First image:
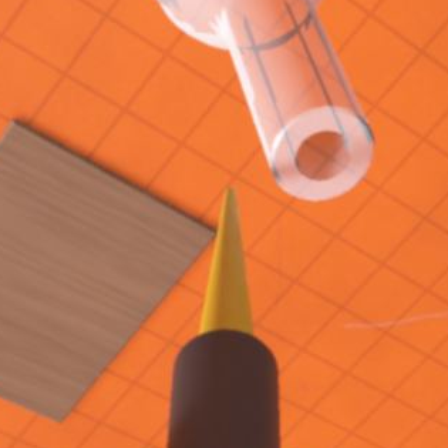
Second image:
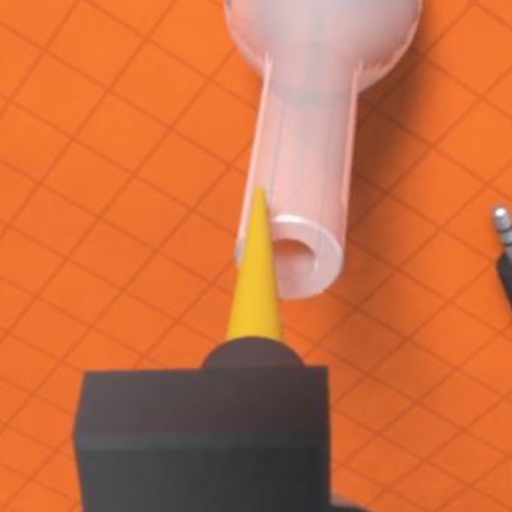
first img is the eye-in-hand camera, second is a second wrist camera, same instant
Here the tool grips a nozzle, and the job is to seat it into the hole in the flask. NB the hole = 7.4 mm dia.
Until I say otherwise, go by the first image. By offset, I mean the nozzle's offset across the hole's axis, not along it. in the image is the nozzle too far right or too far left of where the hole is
too far left
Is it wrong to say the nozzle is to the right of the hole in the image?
Yes
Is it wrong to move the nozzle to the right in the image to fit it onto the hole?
No
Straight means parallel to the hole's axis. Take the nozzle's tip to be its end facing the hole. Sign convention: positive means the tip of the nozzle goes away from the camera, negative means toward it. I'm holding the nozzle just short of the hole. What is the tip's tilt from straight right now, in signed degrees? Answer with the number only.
8
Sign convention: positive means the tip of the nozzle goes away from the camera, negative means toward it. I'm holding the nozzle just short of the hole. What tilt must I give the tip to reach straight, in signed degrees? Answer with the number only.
-8
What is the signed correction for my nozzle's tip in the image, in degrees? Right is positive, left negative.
-8°
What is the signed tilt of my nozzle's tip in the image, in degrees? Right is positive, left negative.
8°
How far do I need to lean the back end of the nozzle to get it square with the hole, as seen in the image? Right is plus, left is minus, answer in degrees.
8°
